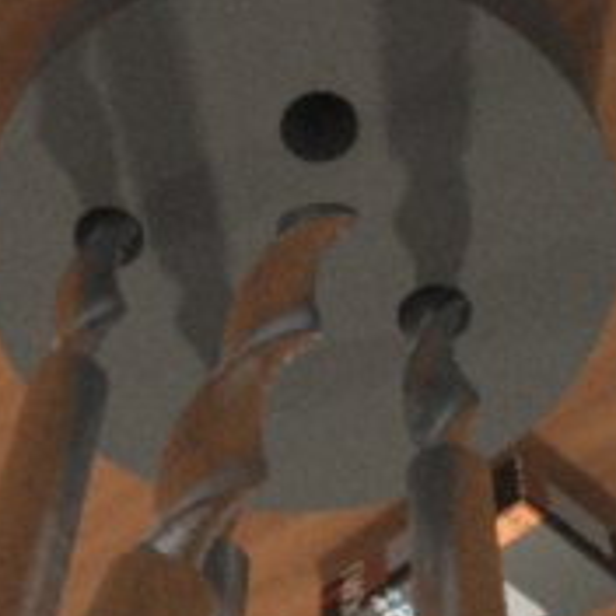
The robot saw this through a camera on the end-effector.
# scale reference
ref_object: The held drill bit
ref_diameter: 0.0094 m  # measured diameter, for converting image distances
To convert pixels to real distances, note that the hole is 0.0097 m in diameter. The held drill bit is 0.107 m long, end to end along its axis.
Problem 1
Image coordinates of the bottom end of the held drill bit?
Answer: [317, 220]
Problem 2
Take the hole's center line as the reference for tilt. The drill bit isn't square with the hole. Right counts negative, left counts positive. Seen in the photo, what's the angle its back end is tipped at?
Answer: 10°
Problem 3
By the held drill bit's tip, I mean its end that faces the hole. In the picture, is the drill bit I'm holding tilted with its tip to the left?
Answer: No
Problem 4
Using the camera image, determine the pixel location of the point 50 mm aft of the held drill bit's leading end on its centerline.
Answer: [194, 513]
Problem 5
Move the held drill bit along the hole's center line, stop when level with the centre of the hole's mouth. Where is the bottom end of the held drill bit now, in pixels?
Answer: [320, 117]
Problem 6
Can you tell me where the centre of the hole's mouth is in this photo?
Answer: [319, 127]
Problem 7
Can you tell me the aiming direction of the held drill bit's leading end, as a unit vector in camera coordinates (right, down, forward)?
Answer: [0.34, -0.59, 0.73]
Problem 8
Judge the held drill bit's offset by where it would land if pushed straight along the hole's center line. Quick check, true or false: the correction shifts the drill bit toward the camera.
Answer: False
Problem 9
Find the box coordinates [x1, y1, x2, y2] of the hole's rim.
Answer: [279, 90, 359, 162]
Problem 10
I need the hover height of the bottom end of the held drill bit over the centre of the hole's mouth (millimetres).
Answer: 25.4 mm
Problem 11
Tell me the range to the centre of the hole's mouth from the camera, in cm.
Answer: 17.7 cm
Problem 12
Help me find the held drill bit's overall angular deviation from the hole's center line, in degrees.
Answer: 10°
